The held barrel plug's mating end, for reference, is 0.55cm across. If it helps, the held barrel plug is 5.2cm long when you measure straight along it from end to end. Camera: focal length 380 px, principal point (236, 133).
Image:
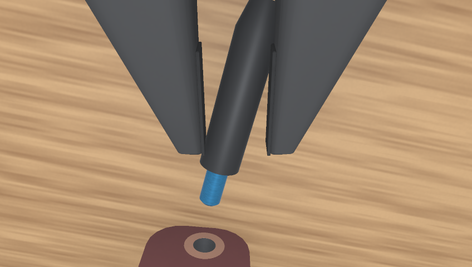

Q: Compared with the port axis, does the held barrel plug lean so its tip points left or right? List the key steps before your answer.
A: Tip at (209, 202)
30 mm back along its center line: (239, 94)
If it were straight, that would be at (218, 90)
The difference has a component of 21.5 px right
At about 4.3 px/mm, that's 21.5 / 4.3 = 5.0 mm
Its tail end leans asin(5.0 / 30) = 10° that way, so its tip points left
=> left
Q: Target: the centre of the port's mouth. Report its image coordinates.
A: (204, 245)
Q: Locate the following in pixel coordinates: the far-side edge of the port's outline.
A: (205, 238)
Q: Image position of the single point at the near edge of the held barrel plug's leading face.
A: (208, 206)
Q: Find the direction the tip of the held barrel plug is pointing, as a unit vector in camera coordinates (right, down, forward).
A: [-0.26, 0.90, 0.35]
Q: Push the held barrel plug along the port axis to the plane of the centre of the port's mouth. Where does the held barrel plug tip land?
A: (205, 245)
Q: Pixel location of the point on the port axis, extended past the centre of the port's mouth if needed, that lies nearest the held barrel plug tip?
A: (208, 202)
